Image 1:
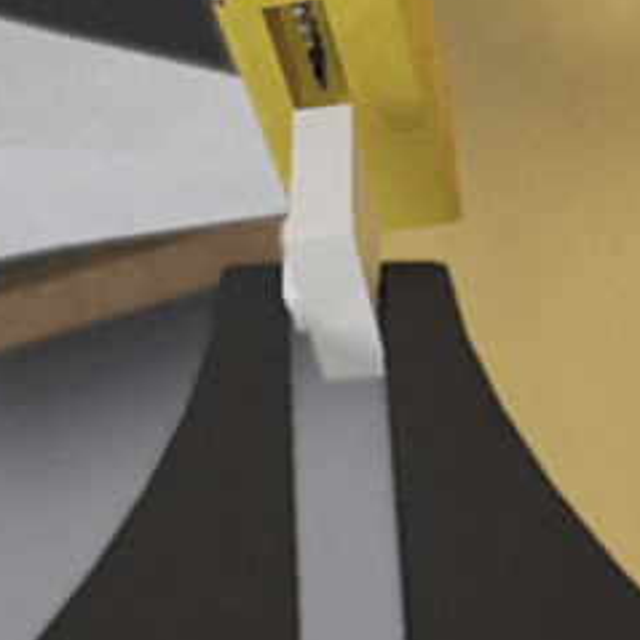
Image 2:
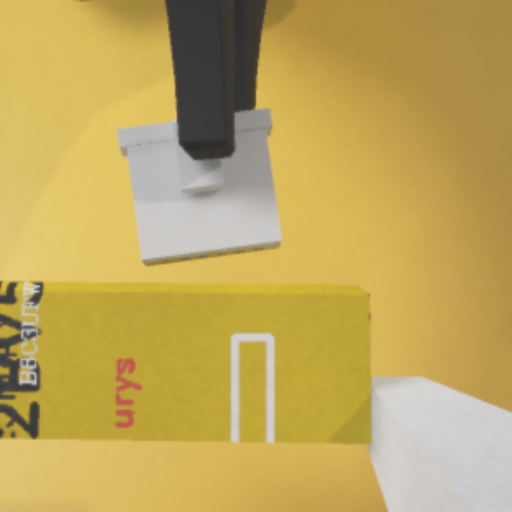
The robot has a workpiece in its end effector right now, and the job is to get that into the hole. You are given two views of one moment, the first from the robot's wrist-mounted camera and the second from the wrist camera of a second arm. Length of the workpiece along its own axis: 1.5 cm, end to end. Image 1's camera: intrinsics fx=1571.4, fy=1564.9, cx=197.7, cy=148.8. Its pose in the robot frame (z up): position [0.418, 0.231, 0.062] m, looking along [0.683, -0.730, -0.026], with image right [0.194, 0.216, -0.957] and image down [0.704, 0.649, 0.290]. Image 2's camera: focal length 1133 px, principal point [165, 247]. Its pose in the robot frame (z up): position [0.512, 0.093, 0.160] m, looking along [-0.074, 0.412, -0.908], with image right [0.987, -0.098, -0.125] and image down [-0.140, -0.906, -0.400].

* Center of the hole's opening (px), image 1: [311, 67]
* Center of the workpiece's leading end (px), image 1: [339, 171]
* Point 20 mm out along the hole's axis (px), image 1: [320, 283]
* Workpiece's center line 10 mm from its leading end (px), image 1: [338, 264]
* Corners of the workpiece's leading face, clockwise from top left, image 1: [293, 108], [351, 101], [381, 230], [328, 235]
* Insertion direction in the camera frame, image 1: [0.01, -0.79, 0.61]
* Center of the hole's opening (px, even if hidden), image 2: [126, 287]
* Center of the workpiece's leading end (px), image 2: [212, 255]
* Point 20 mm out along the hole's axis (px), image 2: [129, 106]
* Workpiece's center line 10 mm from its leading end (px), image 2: [199, 164]
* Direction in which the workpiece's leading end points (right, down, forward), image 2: [0.13, 0.98, -0.13]
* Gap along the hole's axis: 3.6 mm
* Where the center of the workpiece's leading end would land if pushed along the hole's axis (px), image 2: [211, 288]
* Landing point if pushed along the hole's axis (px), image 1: [337, 136]
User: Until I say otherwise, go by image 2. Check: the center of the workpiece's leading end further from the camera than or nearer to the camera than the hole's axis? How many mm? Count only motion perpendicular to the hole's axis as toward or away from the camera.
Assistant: 0.0 mm
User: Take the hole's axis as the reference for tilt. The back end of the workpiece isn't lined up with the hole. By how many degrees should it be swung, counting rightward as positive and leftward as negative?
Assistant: +8°
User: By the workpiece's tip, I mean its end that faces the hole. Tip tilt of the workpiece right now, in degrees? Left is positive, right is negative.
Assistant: -8°
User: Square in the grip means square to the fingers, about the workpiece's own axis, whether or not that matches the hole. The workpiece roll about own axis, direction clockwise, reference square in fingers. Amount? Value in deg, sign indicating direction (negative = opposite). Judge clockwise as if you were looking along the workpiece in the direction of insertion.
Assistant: -11
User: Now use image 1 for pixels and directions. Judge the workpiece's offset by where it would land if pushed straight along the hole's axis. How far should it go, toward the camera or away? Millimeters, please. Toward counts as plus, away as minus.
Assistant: +9.0 mm
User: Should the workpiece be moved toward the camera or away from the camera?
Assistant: toward the camera
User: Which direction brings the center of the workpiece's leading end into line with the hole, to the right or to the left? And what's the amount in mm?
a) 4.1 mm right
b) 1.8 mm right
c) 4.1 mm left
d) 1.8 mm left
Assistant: d
